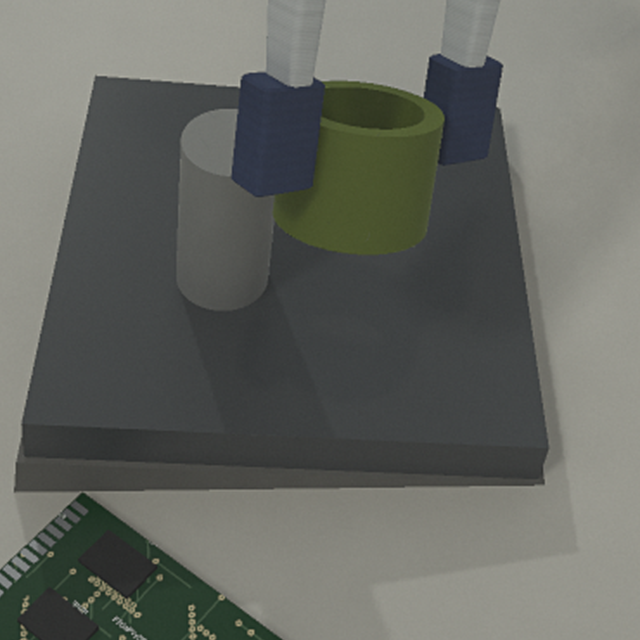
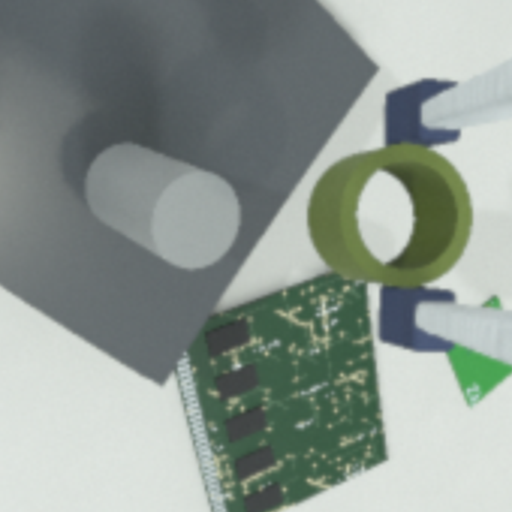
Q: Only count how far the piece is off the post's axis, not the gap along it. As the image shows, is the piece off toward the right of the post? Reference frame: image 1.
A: Yes
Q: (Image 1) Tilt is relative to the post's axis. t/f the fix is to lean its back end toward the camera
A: true
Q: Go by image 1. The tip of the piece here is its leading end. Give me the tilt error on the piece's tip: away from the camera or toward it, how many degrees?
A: Toward the camera, 21°
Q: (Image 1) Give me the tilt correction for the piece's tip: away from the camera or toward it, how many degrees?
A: Away from the camera, 21°
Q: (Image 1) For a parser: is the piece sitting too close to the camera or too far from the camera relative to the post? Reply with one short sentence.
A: It is too close to the camera.
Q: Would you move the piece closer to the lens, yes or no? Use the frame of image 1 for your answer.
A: No
